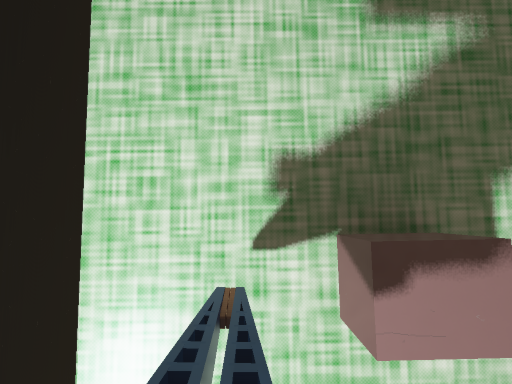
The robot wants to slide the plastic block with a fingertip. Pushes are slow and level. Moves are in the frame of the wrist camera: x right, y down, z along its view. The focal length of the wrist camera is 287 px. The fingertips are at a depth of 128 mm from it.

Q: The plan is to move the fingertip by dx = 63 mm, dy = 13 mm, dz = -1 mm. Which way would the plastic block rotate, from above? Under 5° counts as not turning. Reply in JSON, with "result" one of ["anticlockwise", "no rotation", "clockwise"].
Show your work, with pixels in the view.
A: The push goes from [230, 292] to [371, 321].
In the view, it goes mostly right.
The center of mass is at [412, 284]. Projected to the push's height, it's at [420, 288].
The push's line passes below the center of mass.
Pushing right, below the center of mass, turns it counterclockwise.
Answer: {"result": "anticlockwise"}
